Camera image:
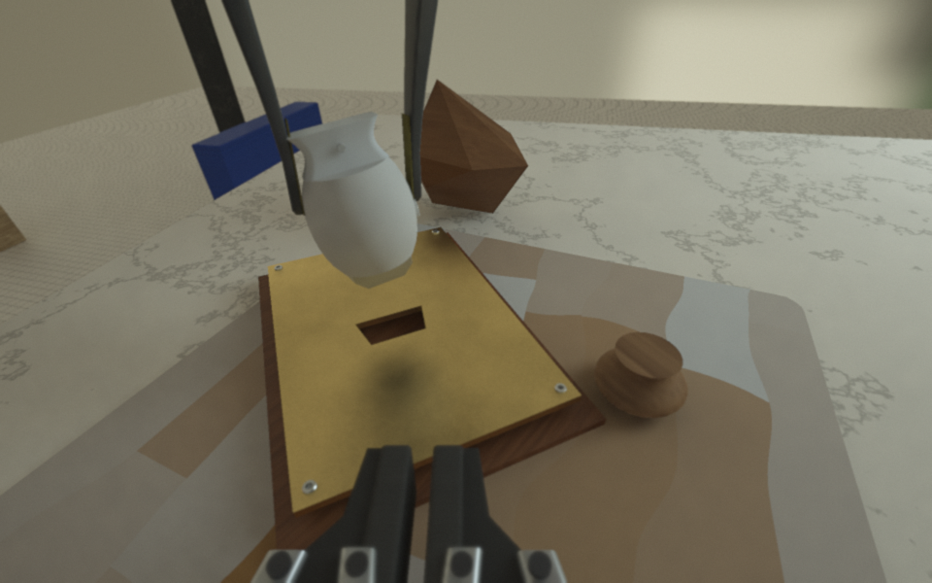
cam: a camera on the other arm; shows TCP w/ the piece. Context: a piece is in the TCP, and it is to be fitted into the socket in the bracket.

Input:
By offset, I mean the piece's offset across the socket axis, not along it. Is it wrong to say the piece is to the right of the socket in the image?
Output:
Yes
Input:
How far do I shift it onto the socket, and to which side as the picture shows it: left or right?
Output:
0.7 mm to the right
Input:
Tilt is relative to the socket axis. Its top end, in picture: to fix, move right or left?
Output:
right
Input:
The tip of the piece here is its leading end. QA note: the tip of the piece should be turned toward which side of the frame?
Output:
Left
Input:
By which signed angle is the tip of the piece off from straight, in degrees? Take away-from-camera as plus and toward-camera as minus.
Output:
-4.8°
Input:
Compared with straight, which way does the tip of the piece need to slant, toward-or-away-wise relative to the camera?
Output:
Away from the camera
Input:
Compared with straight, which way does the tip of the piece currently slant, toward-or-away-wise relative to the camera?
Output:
Toward the camera
